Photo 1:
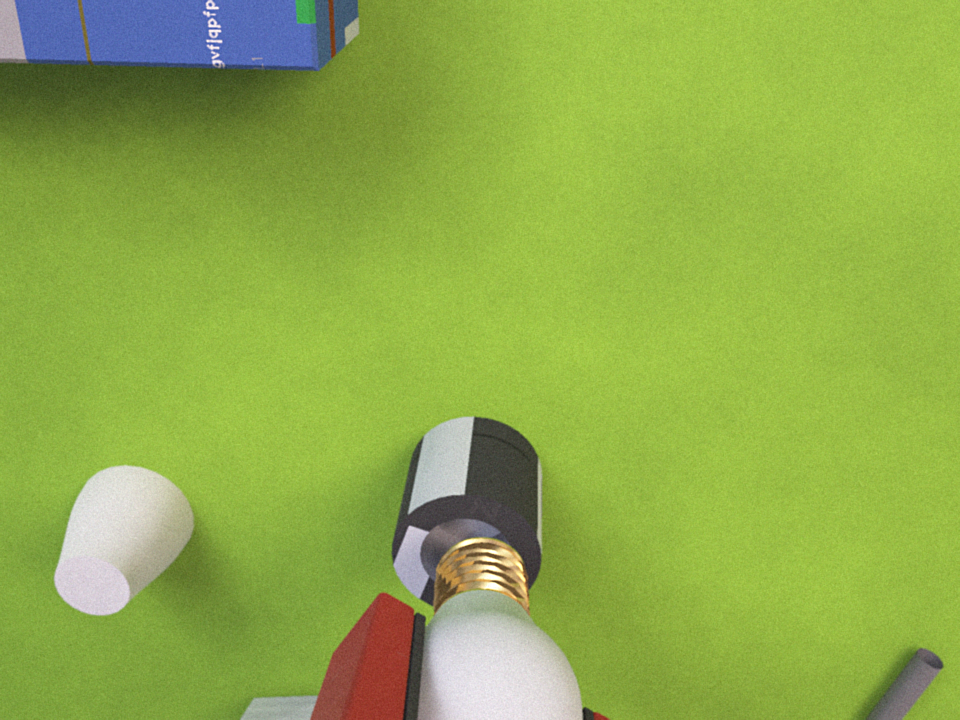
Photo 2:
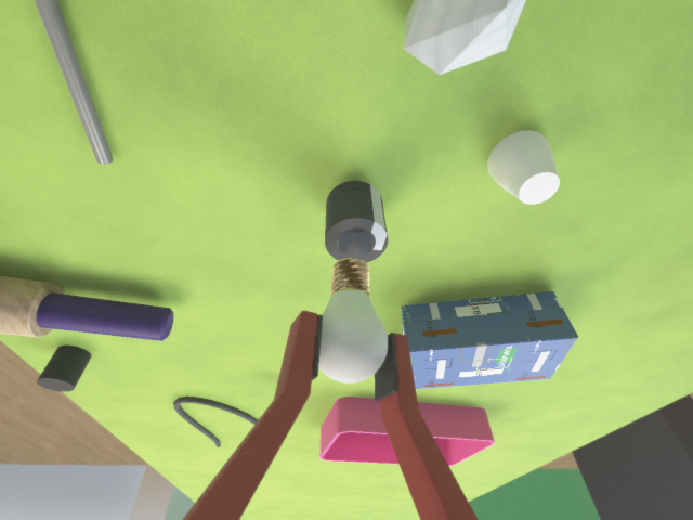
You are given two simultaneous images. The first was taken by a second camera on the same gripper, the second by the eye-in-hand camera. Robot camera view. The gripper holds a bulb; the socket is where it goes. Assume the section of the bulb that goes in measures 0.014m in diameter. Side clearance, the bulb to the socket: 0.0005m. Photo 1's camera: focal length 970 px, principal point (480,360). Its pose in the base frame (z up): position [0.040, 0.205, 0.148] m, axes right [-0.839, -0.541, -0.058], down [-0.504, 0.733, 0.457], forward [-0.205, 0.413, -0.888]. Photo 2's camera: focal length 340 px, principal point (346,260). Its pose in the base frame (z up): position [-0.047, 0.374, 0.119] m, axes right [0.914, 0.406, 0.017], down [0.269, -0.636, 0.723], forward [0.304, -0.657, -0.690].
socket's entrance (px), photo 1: (466,556)
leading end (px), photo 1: (481,574)
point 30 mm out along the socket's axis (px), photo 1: (450,698)
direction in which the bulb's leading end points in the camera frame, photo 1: [0.00, -0.37, 0.93]
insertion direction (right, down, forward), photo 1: [0.06, -0.46, 0.89]
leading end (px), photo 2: (350,268)
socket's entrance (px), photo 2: (356,242)
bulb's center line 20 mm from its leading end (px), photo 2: (349,315)
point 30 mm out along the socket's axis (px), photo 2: (359,306)
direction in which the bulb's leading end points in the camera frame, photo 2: [0.02, -0.79, 0.61]
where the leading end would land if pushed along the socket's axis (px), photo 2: (350,251)
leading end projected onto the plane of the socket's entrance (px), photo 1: (484,537)
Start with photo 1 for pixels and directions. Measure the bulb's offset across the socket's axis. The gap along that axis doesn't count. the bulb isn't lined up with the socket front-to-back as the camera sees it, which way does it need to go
back, away from the camera
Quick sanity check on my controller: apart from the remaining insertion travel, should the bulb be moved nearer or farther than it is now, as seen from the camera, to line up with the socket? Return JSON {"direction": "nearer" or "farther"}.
{"direction": "farther"}
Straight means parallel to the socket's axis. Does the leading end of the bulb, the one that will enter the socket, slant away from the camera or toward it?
away
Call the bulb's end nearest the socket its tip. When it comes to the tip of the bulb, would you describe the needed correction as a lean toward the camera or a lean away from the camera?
Toward
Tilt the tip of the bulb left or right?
Right
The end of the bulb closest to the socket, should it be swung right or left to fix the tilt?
It should be swung right.
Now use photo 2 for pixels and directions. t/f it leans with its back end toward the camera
false
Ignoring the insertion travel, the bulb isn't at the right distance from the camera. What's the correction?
Bring it closer to the camera.
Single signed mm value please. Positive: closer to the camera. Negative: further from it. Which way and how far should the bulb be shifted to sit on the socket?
4.4
